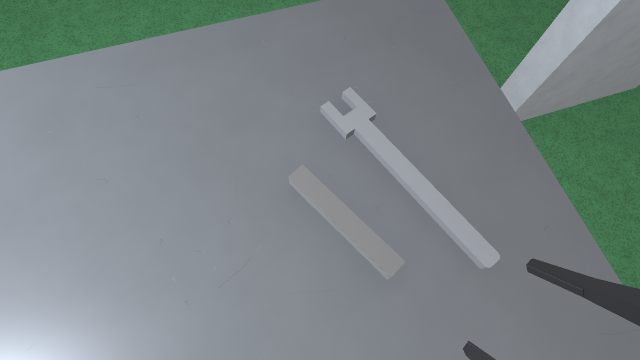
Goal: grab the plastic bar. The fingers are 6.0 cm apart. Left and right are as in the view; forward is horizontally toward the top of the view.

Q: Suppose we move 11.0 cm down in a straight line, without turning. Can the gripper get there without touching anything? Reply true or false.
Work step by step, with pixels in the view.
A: Path of the gripper's tip: [499, 304] to [438, 311]
Height above the table: 10.5 cm to -0.6 cm
After 10.3 cm, a finger hits the table at [463, 287].
Answer: false
